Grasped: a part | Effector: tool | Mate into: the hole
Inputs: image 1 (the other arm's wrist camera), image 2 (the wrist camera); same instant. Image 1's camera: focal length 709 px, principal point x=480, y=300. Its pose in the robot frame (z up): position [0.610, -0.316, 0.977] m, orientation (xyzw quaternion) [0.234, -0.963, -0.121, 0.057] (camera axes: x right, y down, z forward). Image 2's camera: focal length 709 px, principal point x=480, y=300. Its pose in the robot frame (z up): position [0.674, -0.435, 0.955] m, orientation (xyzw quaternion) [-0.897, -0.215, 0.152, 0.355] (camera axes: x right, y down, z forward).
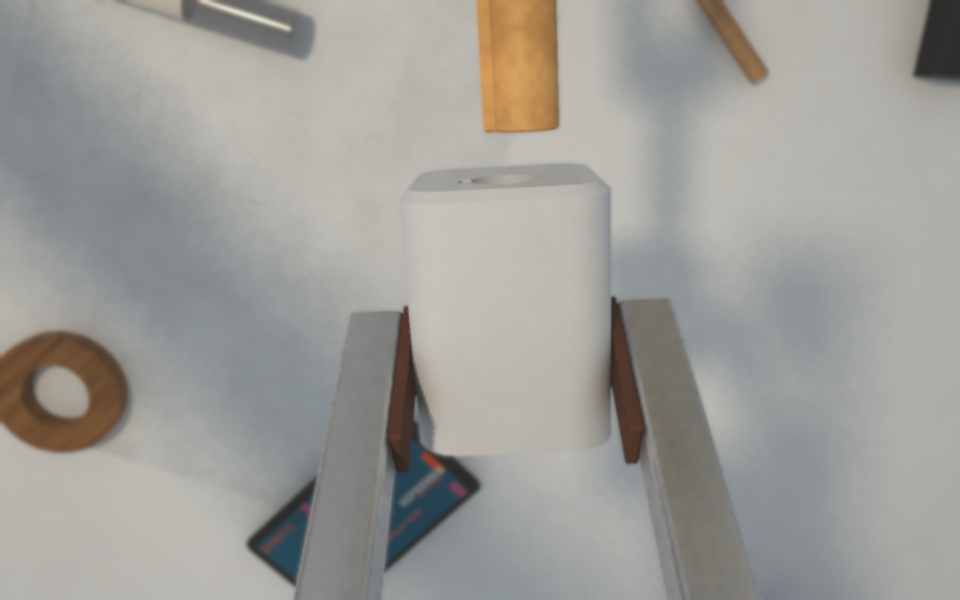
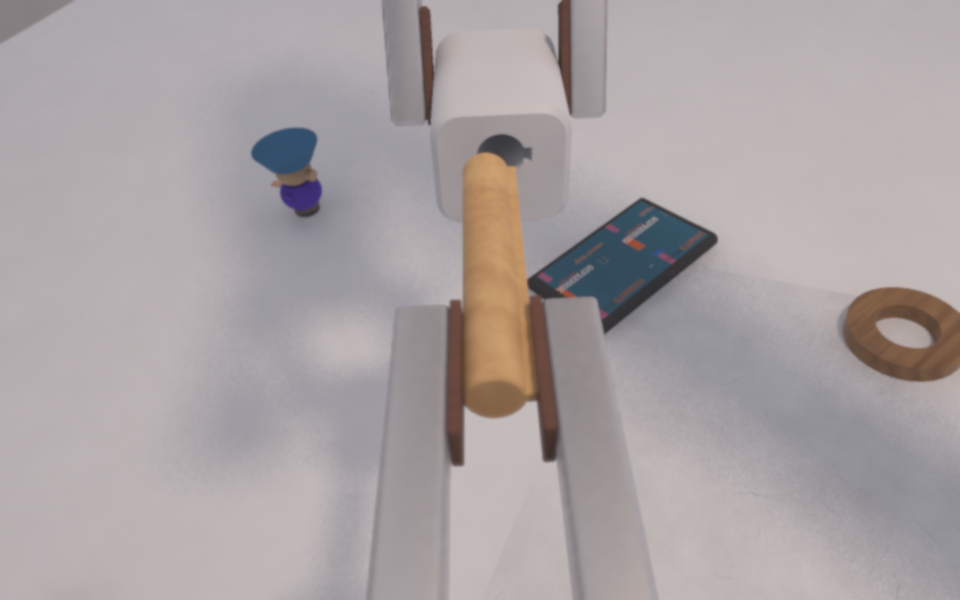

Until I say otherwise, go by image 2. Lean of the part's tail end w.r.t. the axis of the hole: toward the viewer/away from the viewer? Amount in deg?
1° toward

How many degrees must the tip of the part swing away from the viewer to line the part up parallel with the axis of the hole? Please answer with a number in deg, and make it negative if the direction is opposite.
-1

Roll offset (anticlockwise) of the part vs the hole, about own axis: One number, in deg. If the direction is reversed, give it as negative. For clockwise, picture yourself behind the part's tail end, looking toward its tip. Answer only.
1

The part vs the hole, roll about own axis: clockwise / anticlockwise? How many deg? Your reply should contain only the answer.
1° anticlockwise
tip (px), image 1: x=526, y=130
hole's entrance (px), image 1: x=504, y=179
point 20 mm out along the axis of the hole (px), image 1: x=498, y=52
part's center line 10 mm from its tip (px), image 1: x=524, y=65
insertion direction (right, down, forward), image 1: [0.06, 0.96, 0.29]
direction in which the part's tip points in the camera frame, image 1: [0.06, 0.95, 0.30]
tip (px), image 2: x=485, y=171
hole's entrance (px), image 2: x=501, y=155
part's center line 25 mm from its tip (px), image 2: x=487, y=237
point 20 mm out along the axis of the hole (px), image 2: x=504, y=203
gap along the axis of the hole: 7.8 mm
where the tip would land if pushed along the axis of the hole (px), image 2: x=484, y=154
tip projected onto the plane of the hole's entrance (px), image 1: x=528, y=178
